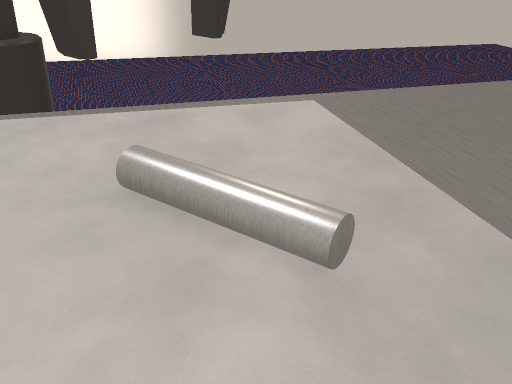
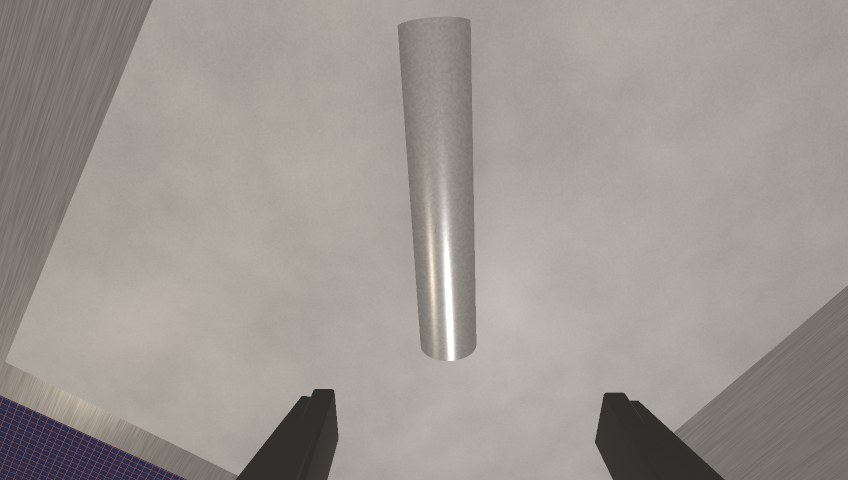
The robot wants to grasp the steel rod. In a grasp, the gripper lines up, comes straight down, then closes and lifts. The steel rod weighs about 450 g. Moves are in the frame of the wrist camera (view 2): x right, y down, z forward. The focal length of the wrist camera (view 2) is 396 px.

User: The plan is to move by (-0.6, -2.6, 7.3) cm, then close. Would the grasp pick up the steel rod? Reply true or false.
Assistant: true

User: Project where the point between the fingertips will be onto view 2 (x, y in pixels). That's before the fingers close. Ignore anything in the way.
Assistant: (435, 284)
